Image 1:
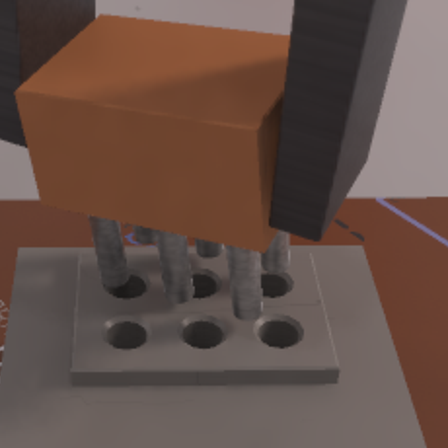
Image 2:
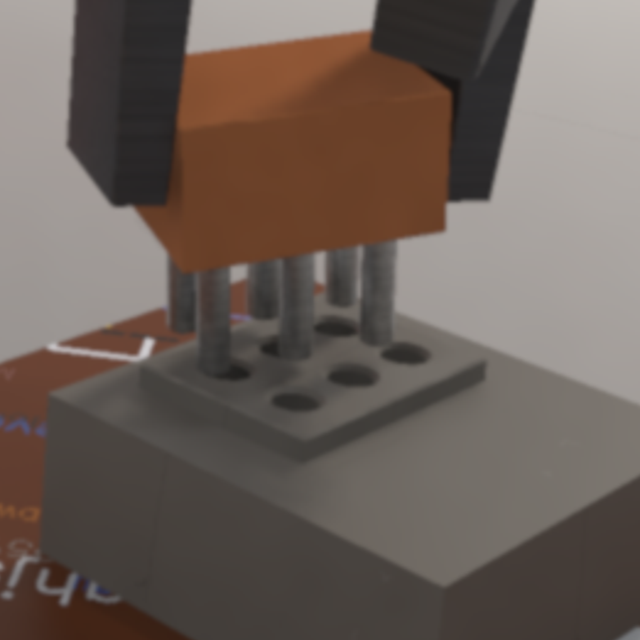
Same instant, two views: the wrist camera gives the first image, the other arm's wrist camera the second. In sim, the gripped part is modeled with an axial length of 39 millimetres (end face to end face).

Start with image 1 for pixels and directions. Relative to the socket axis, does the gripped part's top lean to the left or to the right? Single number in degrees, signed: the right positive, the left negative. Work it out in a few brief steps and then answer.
Bottom at (195, 271)
30 mm back along its center line: (175, 116)
If it were straight, that would be at (201, 113)
The difference has a component of 26.1 px to the left
At about 6.76 px/mm, that's 26.1 / 6.76 = 3.9 mm
Its top leans asin(3.9 / 30) = 7° that way, so its bottom points to the right
=> -7

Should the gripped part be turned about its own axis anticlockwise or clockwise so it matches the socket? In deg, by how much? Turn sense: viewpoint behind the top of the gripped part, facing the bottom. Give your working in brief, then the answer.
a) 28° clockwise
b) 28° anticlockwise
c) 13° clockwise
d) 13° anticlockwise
Across its bottom, its midline runs from (123, 254) to (271, 288)
Matched to the socket, that would run from (113, 279) to (276, 262)
So it's rolled about 28° clockwise
=> b

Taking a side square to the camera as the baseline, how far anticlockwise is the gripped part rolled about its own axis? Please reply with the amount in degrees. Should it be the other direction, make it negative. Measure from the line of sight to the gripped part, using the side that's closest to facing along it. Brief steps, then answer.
Across its bottom, its midline runs from (123, 254) to (271, 288)
Square to the camera, that would run from (113, 281) to (276, 261)
So it's rolled about 30° clockwise
=> -30

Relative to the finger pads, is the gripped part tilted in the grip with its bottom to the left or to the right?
right

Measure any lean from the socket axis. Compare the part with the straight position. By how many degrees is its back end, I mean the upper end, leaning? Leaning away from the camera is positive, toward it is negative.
-2°

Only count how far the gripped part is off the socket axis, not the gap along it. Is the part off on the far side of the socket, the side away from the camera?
Yes

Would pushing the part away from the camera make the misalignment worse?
Yes
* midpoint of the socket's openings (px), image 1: (200, 306)
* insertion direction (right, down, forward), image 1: [-0.01, 0.80, 0.60]
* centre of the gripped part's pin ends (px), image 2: (279, 332)
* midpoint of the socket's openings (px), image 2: (316, 360)
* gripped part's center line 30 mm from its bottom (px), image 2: (281, 136)
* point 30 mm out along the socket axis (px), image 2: (335, 154)
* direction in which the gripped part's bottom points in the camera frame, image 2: [0.03, 0.94, 0.35]
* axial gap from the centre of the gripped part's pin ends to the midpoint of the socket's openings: 2.2 mm
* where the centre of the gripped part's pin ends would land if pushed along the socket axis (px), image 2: (278, 346)
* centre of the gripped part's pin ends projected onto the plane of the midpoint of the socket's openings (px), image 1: (194, 281)
